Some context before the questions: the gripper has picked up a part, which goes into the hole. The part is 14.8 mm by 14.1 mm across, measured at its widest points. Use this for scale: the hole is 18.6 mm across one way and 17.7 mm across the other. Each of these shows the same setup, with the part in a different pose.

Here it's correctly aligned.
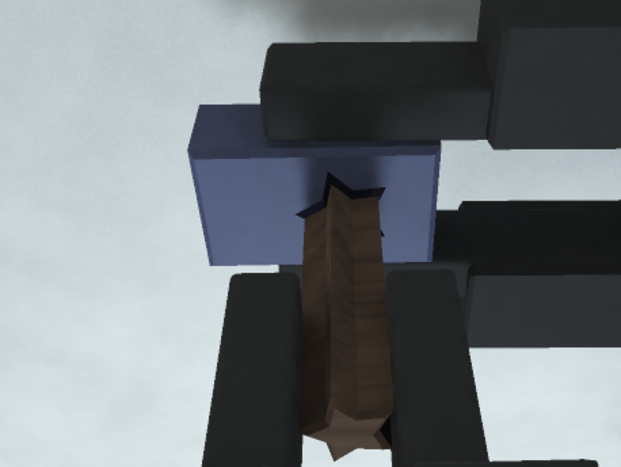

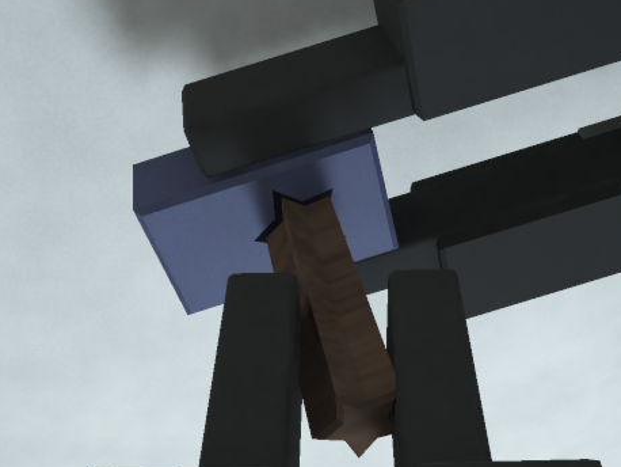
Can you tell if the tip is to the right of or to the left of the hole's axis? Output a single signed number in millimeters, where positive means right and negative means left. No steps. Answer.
0.6
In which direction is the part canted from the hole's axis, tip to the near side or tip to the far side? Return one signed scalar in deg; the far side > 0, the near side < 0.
0
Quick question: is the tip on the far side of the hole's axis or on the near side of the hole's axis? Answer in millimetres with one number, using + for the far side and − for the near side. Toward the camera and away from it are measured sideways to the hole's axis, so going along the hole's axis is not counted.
-0.4

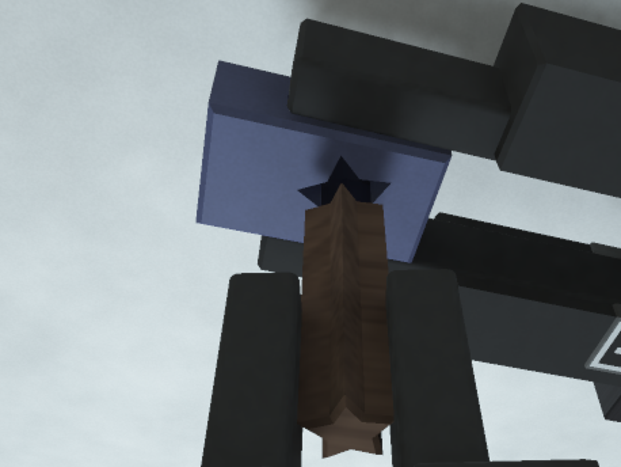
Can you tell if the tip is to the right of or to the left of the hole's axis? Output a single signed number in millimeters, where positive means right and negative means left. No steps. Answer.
-0.1
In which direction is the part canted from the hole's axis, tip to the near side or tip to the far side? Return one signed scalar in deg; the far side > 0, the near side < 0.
0
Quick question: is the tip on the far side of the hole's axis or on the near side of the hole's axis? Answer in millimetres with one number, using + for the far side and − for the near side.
0.0

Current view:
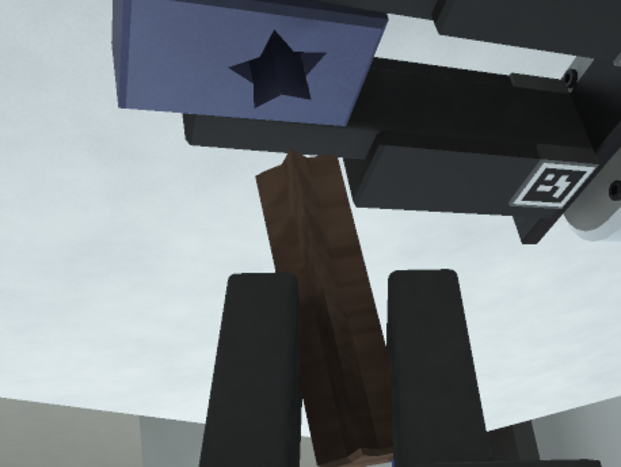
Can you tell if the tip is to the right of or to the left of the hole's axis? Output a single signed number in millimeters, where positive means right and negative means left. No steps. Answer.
-0.6
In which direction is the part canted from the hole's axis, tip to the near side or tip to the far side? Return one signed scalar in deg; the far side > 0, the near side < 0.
-6
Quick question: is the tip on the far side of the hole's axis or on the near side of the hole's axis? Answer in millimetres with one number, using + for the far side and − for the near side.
1.6

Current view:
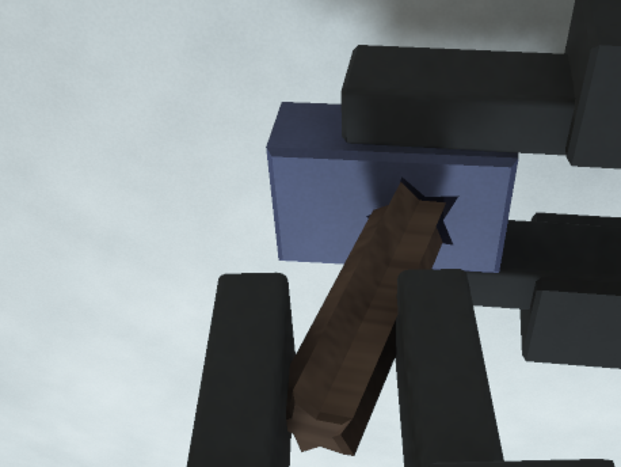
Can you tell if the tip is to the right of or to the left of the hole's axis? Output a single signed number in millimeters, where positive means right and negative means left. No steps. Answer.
-0.5
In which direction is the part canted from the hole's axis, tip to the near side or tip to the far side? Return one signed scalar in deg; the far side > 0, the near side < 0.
-2
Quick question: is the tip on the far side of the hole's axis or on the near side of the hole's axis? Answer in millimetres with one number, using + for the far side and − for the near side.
-2.1

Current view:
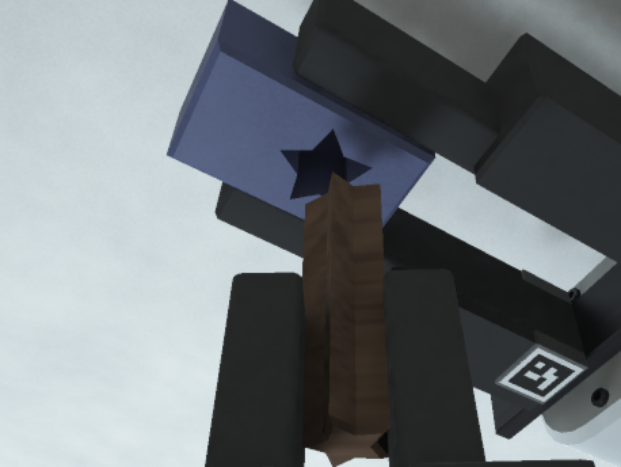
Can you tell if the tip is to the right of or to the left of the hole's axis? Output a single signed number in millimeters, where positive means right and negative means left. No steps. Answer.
4.6
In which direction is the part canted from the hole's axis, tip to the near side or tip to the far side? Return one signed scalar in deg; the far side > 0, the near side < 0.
-5
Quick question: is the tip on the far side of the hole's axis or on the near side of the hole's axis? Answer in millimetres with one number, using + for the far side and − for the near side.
-0.7

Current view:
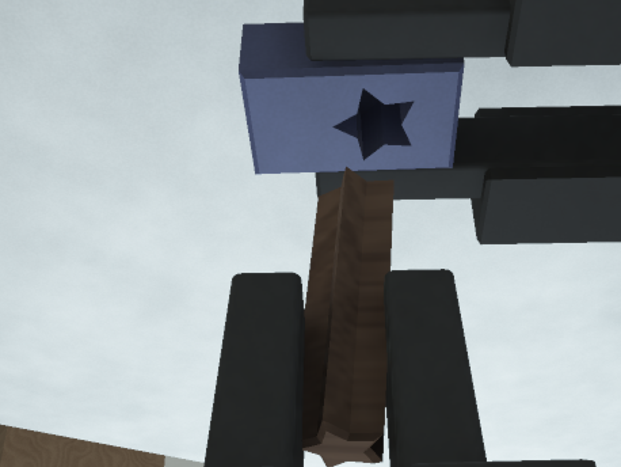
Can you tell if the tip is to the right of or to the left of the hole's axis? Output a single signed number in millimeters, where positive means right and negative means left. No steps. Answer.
-4.4
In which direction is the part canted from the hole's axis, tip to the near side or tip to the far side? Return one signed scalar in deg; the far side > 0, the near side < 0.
-1
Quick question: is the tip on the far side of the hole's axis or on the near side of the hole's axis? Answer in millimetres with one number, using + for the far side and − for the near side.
-6.4

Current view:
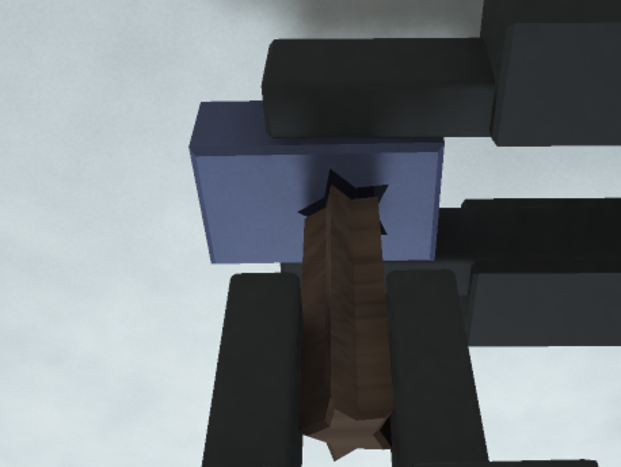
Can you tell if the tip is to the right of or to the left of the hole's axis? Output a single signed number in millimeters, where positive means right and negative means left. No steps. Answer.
-0.5
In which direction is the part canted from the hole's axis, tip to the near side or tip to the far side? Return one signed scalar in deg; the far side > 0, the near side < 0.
0
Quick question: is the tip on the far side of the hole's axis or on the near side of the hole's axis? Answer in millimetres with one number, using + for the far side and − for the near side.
0.8
